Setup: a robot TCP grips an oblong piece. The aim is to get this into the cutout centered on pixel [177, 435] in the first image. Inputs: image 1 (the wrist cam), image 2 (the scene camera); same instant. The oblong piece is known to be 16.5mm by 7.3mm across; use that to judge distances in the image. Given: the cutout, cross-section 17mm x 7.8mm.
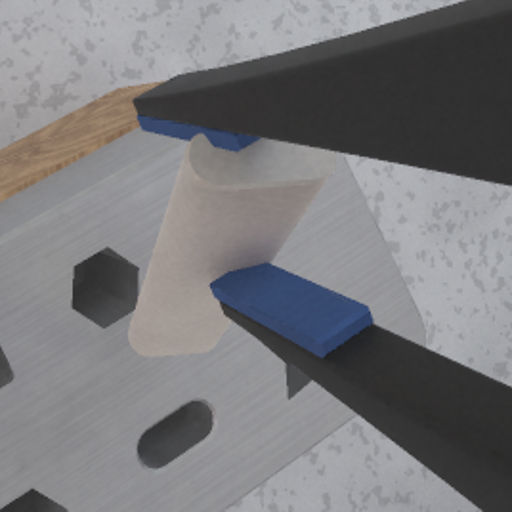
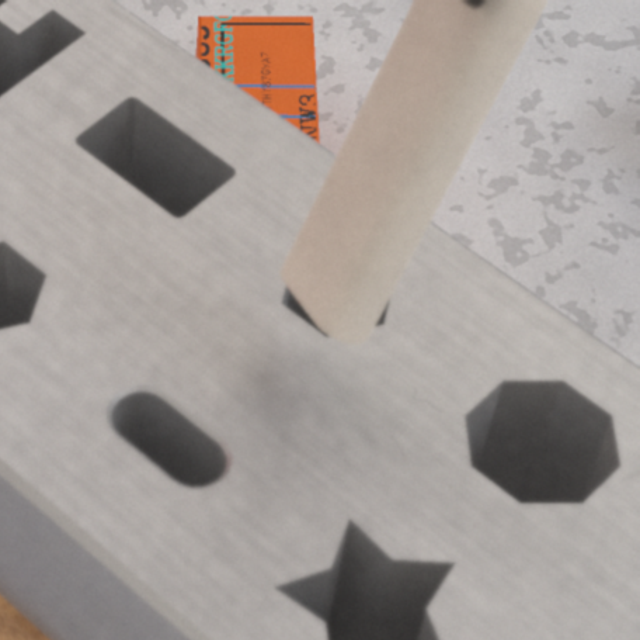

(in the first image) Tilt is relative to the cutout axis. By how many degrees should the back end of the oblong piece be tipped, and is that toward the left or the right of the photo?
14°, toward the right.
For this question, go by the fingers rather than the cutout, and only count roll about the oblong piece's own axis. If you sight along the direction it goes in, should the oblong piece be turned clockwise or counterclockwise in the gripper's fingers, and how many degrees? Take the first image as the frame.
Counterclockwise, 26 degrees
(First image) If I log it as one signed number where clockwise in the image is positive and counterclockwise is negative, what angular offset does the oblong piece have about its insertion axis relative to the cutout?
26°
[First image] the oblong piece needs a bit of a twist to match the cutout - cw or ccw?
ccw
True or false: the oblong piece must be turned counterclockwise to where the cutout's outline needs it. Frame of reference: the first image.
True
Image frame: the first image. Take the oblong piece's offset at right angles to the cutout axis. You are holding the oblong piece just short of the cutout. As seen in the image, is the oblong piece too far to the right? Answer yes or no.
No
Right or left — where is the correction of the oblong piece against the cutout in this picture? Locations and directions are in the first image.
Right
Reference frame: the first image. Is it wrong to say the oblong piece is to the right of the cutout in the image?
Yes
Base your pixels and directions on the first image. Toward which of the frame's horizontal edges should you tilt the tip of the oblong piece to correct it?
Toward the top edge
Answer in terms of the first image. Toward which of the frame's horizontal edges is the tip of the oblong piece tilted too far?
Toward the bottom edge
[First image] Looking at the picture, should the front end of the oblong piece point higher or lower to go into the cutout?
higher
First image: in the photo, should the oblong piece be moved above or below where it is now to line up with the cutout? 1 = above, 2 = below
2
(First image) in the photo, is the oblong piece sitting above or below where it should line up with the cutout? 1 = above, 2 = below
1
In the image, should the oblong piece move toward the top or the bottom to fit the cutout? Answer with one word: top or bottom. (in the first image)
bottom
